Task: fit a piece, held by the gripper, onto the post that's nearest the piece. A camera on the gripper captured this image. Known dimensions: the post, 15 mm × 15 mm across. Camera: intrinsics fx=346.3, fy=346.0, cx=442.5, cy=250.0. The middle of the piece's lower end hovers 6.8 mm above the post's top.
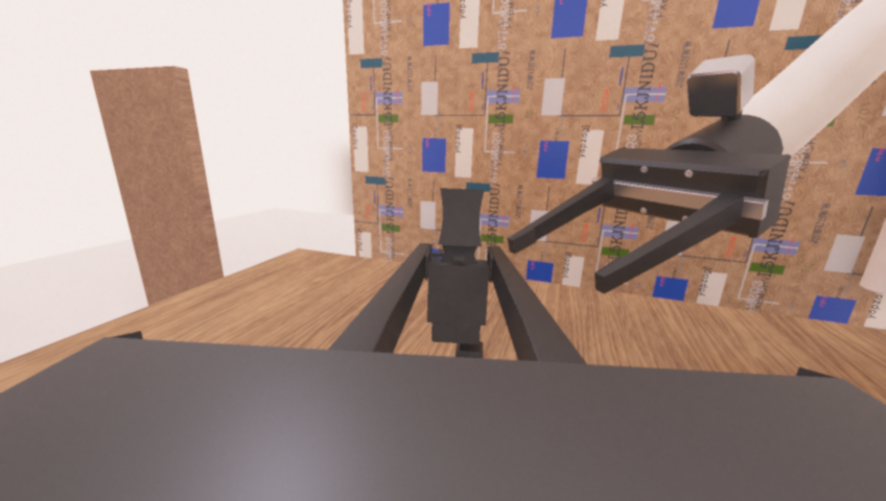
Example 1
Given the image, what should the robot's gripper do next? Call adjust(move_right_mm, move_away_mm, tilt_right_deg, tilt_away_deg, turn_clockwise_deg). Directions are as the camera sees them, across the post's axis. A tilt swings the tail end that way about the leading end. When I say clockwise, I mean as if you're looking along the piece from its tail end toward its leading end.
adjust(7.9, 0.8, 0, -10, 3)
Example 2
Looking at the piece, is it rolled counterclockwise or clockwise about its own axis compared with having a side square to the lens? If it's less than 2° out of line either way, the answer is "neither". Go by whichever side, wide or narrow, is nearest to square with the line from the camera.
neither
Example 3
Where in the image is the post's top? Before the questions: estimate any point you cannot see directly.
[469, 345]
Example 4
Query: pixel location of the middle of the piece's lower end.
[455, 334]
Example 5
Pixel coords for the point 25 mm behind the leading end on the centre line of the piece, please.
[457, 289]
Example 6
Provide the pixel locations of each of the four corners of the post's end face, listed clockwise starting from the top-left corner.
[460, 339], [479, 340], [479, 352], [458, 350]
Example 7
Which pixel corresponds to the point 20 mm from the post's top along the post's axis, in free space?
[471, 312]
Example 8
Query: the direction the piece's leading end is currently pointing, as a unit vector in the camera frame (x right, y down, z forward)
[-0.04, 0.99, 0.13]
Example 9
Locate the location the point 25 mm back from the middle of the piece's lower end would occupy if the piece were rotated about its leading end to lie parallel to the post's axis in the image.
[457, 292]
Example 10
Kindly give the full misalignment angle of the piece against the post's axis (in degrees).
10
